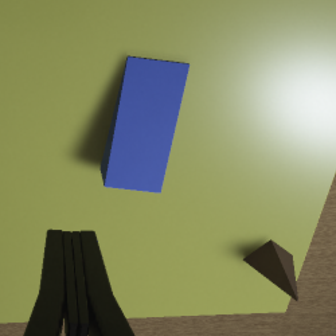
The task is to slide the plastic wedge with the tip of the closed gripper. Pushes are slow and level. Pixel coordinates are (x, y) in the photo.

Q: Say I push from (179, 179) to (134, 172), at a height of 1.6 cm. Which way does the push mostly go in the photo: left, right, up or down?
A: left

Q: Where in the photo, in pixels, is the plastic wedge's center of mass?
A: (139, 140)

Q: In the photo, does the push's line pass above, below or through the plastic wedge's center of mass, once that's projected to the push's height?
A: Below it

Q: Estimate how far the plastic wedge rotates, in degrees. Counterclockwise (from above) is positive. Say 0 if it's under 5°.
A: -26
